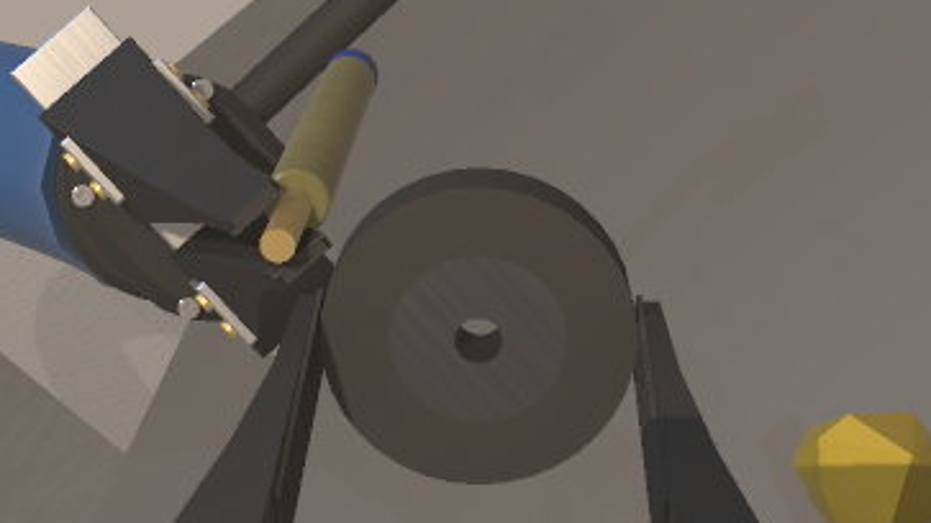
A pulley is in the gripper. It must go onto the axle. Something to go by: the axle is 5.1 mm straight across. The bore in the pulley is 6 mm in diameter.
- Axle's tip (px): [277, 245]
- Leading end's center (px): [479, 313]
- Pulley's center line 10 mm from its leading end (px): [478, 340]
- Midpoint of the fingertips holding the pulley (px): [479, 325]
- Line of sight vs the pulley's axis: 20 degrees
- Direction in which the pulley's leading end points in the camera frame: [0.01, -0.33, 0.94]
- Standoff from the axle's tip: 22.2 mm
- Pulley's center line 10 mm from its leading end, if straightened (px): [478, 340]
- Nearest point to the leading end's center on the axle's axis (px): [254, 297]
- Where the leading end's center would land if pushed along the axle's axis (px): [482, 260]
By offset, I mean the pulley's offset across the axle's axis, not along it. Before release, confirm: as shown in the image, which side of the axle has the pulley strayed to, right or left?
Right
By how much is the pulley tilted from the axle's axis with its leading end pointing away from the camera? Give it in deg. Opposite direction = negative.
0
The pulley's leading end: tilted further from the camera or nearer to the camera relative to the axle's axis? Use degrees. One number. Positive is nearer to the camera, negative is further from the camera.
0
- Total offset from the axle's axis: 29.7 mm
